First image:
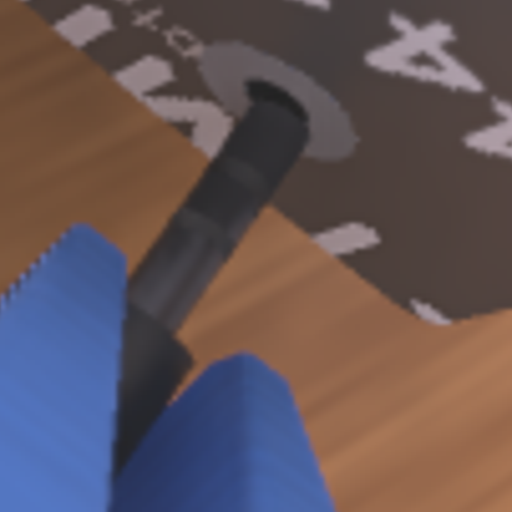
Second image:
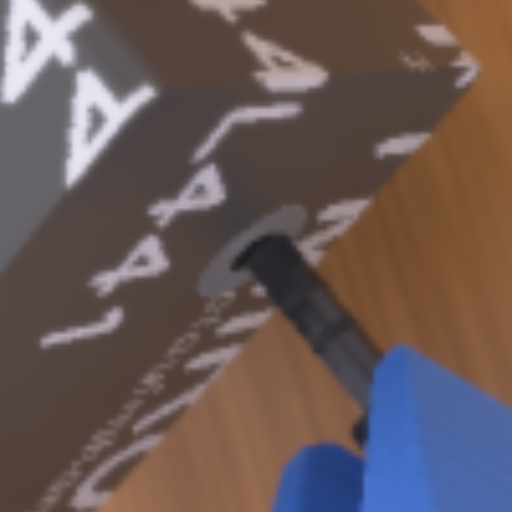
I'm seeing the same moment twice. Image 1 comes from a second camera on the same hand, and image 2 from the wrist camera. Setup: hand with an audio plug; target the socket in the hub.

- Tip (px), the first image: (285, 114)
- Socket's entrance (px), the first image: (276, 102)
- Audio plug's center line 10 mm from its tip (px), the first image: (180, 266)
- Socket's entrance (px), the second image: (252, 251)
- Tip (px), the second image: (262, 245)
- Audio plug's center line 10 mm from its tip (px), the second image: (352, 357)
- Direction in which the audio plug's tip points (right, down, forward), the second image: [-0.63, -0.72, 0.31]
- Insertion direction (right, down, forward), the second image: [-0.63, -0.71, 0.31]
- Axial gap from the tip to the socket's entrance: 0.2 mm
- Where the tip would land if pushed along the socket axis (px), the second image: (260, 243)
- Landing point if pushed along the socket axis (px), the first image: (287, 112)

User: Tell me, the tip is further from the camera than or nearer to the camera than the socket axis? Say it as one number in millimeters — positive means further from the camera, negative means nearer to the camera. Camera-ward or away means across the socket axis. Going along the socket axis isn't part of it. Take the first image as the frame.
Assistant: 0.3
